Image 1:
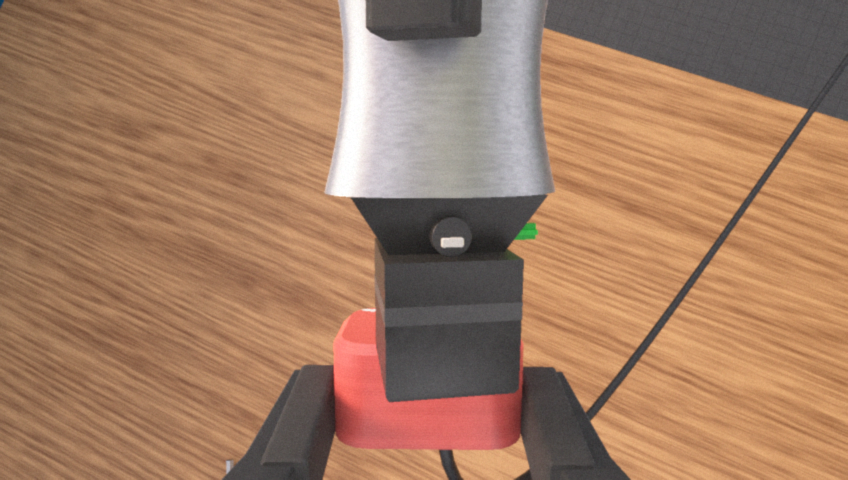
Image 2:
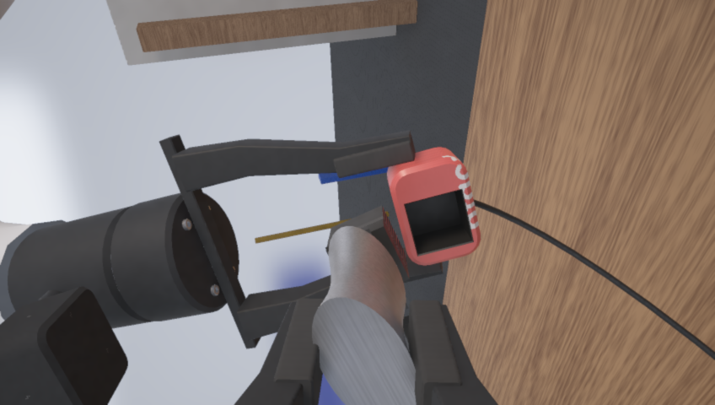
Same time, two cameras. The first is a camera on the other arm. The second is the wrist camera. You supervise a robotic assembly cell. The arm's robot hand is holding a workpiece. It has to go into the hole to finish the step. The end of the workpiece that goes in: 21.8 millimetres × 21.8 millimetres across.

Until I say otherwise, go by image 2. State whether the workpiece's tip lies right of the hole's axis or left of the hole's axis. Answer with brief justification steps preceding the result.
Tip at [368, 239], hole at [439, 223]
Gap along the axis ≈ 0.5 mm
Pushed straight in, it lands at [368, 238]
Its miss has a component of 72.7 px left
Scale that way ≈ 2.55 px/mm
Offset = 72.7 / 2.55 = 28.5 mm
Answer: Left

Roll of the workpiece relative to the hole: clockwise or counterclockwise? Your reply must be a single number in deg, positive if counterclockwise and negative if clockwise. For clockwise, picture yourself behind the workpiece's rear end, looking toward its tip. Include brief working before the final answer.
Across its tip, its midline runs from [344, 249] to [392, 228]
Matched to the hole, that would run from [343, 245] to [393, 232]
So it's rolled about 10° counterclockwise
Answer: 10

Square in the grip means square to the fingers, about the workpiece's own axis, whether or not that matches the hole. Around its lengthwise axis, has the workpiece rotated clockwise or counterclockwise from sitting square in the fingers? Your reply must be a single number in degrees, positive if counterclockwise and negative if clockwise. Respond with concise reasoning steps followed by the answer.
Across its tip, its midline runs from [344, 249] to [392, 228]
Square in the fingers, that would run from [342, 238] to [394, 239]
So it's rolled about 26° counterclockwise
Answer: 26
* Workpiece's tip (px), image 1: [440, 370]
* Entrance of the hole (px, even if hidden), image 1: [443, 324]
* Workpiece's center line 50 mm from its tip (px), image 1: [443, 83]
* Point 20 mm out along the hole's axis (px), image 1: [444, 239]
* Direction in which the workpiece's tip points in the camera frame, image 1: [0.00, 0.98, 0.18]
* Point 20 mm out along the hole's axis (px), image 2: [449, 243]
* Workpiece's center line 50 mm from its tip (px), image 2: [367, 307]
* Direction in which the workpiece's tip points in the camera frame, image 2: [0.03, -0.32, 0.95]
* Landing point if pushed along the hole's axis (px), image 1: [440, 373]

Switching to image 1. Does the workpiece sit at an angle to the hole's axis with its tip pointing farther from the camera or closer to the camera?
Farther

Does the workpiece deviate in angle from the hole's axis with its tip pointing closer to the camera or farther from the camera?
Farther
